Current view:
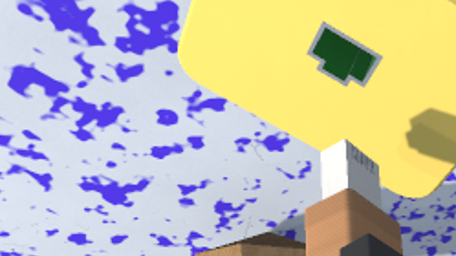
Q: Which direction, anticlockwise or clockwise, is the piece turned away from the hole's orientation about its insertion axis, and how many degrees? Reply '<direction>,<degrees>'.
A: clockwise,28
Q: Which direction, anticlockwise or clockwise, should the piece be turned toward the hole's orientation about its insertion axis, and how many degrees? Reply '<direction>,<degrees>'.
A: anticlockwise,28
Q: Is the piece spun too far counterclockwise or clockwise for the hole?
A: Clockwise
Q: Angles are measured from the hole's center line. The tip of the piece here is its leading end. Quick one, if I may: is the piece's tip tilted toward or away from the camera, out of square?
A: Toward
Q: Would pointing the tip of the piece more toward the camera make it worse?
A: Yes
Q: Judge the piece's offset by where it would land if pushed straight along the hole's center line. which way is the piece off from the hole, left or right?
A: right
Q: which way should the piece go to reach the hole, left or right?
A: left
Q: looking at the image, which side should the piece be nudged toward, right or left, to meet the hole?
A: left
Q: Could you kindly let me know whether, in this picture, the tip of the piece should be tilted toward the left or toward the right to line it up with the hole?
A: The tip should be tilted toward the right.
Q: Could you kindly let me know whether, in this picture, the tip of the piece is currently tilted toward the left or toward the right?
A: The tip is tilted toward the left.
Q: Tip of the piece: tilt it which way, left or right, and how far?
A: 20° to the right
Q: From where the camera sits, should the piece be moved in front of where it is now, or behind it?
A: in front
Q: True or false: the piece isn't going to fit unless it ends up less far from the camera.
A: True
